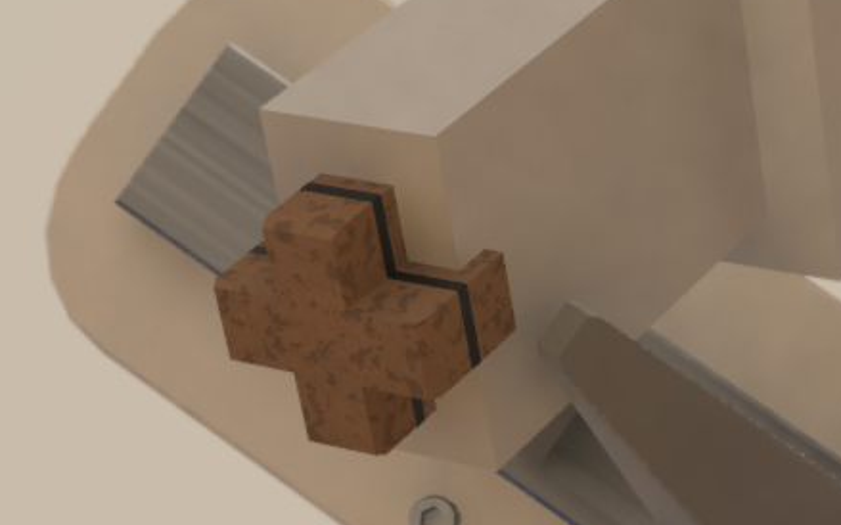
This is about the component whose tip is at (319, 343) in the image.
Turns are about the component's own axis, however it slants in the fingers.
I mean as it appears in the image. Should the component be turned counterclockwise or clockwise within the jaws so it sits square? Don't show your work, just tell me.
clockwise
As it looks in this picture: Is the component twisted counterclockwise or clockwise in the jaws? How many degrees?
26 degrees counterclockwise
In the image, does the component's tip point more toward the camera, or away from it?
toward
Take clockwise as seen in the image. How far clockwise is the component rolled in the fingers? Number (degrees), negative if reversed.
-26
